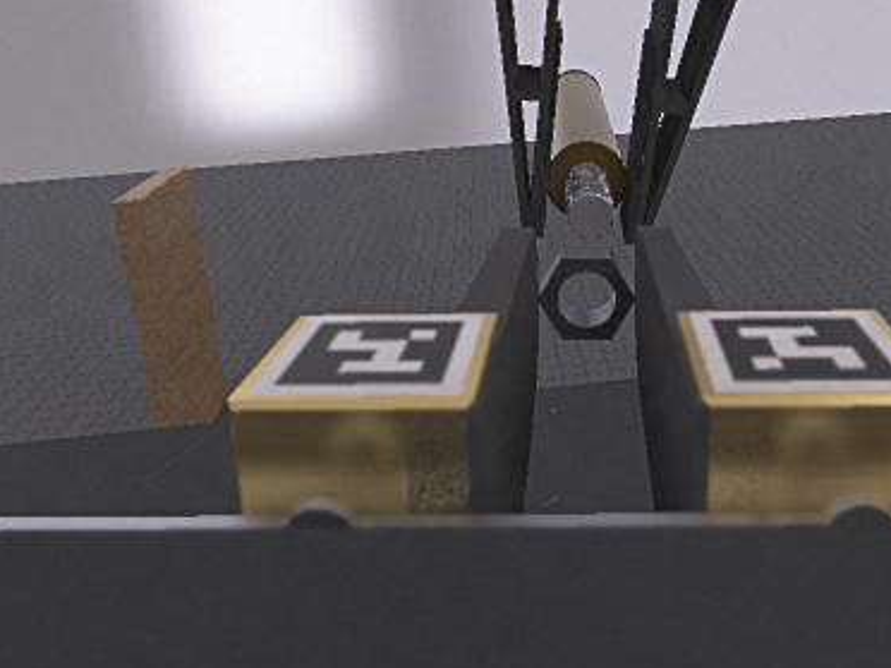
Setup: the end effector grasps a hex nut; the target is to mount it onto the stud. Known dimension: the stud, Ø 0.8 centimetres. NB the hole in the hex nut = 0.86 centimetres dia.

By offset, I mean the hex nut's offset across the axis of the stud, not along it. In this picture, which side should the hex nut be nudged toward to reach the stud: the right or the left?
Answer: It should be nudged toward the right.

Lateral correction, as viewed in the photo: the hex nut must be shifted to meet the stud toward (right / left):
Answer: Right

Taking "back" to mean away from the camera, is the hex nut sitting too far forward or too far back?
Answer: too far back

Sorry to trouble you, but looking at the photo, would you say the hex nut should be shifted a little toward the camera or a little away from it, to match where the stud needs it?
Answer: toward

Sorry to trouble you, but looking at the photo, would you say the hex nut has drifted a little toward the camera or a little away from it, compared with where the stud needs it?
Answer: away
